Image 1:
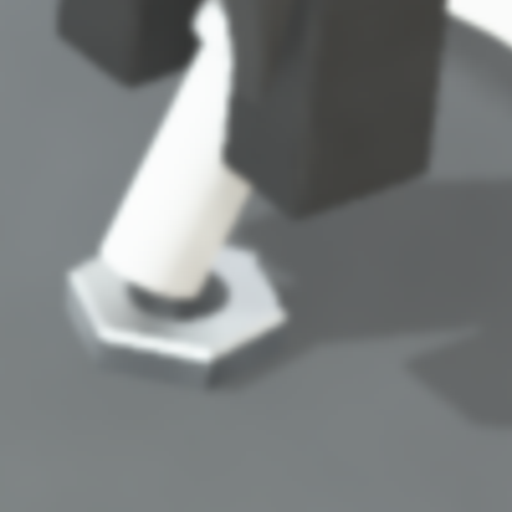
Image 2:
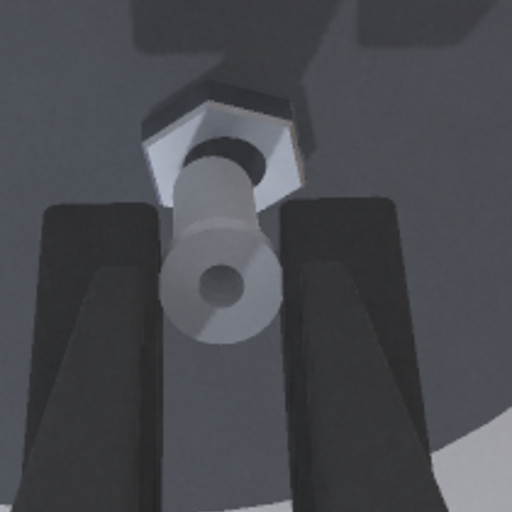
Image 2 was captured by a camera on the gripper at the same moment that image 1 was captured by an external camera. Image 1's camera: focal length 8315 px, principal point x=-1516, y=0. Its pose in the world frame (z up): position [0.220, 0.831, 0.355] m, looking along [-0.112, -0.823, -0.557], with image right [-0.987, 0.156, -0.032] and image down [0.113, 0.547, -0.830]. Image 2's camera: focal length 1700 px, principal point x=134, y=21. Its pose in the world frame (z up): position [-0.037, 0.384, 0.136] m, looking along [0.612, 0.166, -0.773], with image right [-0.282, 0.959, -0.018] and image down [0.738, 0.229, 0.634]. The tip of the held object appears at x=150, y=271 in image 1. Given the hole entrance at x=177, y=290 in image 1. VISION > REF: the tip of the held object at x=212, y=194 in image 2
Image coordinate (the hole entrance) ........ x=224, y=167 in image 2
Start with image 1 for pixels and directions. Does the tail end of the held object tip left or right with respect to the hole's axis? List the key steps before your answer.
Tip at x=150, y=271
10 mm back along its center line: x=216, y=138
If it were straight, that would be at x=162, y=143
The difference has a component of 53.2 px right
At about 15.96 px/mm, that's 53.2 / 15.96 = 3.3 mm
Its tail end leans asin(3.3 / 10) = 19° that way, so its tip points left
Answer: Right
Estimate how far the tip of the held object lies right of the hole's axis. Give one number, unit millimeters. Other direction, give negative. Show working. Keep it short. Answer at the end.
Tip at x=150, y=271, hole at x=177, y=290
Gap along the axis ≈ 1.5 mm
Pushed straight in, it lands at x=148, y=290
Its miss has a component of 29.1 px left
Scale that way ≈ 15.8 px/mm
Offset = 29.1 / 15.8 = 1.8 mm
Answer: -1.8
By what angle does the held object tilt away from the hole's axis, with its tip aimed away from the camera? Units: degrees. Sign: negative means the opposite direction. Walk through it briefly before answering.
If it were straight, the held object would be seen about 55° from end-on
It's seen about 72° from end-on
Its tail end leans 72 - 55 = 17° away from the camera, so its tip points toward the camera
Answer: -17
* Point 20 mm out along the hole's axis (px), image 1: x=203, y=34
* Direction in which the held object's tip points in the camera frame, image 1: [-0.35, 0.86, 0.36]
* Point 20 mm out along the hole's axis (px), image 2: x=231, y=362
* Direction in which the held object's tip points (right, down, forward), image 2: [0.01, -0.25, 0.97]
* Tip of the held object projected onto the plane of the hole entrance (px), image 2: x=212, y=181
